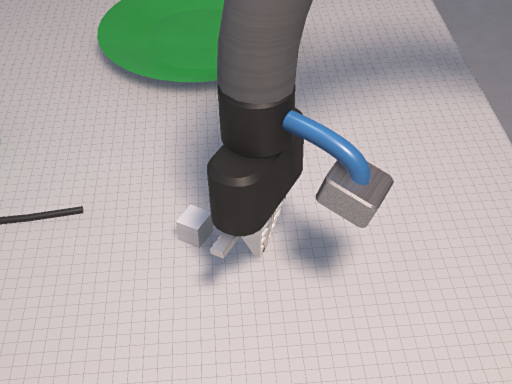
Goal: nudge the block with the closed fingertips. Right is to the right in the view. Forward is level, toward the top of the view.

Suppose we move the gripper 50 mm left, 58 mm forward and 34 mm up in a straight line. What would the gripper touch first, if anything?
Nothing
